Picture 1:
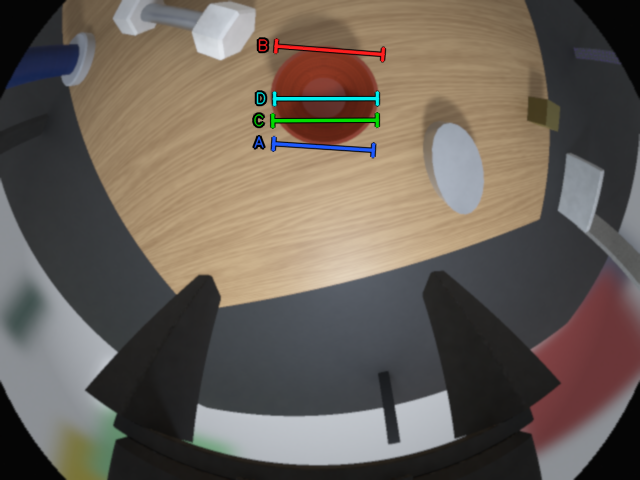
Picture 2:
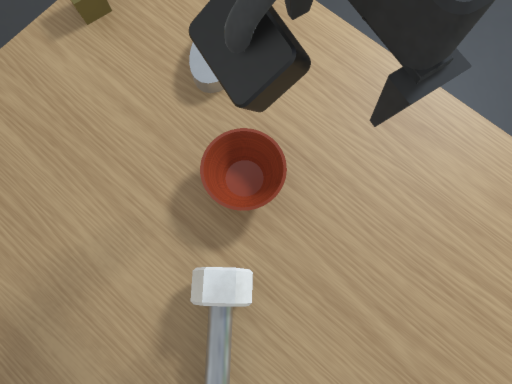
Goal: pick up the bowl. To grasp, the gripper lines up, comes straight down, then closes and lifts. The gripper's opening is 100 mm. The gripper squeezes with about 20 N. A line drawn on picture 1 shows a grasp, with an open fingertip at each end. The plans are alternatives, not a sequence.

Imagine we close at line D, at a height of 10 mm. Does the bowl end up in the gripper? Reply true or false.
true

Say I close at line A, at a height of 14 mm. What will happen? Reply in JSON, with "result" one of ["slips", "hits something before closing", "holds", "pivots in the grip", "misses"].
{"result": "slips"}

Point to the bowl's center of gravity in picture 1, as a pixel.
(324, 96)

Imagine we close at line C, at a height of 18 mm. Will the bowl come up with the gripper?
Yes
